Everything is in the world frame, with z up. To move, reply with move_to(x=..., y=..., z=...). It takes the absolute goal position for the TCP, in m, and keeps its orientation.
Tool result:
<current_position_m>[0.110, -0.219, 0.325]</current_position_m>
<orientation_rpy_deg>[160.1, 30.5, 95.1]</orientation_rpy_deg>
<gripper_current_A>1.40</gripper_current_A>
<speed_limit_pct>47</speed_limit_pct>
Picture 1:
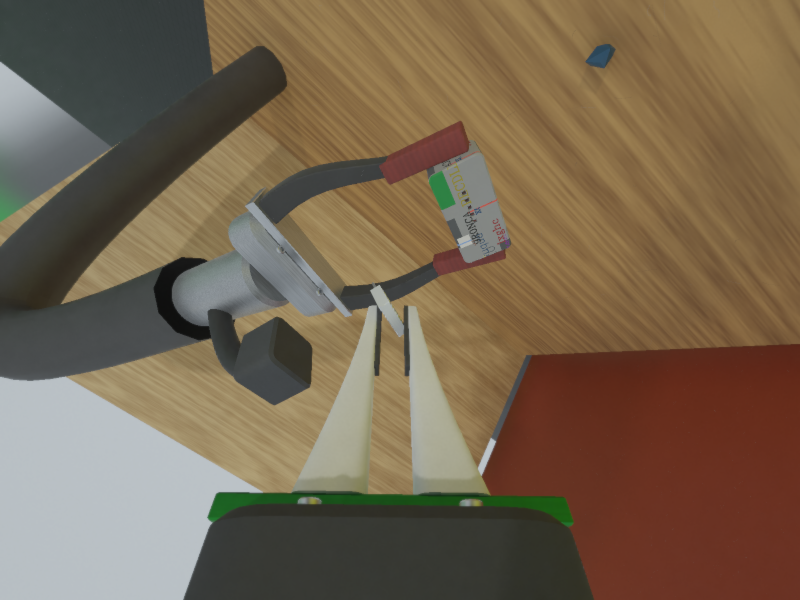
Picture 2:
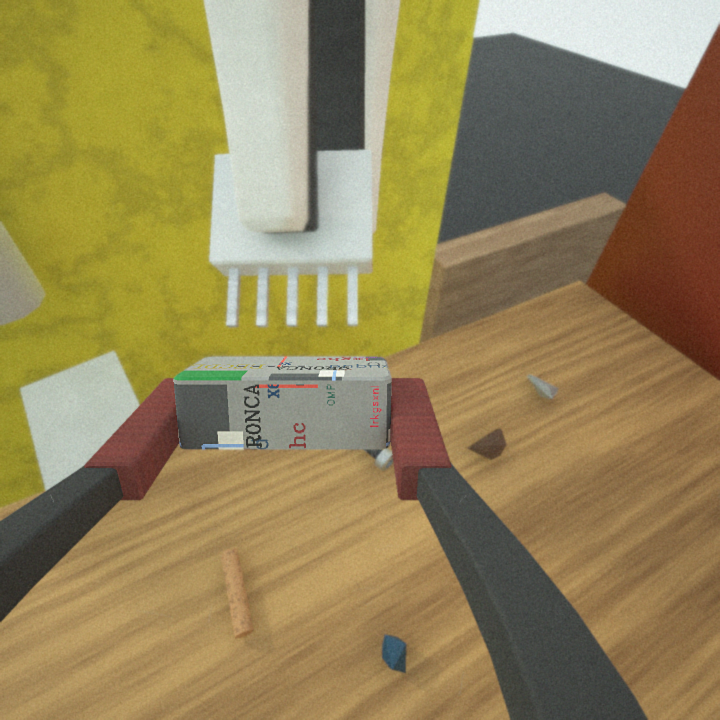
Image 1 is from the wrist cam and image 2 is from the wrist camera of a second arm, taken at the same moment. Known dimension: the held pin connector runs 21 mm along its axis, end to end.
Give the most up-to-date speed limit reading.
47%
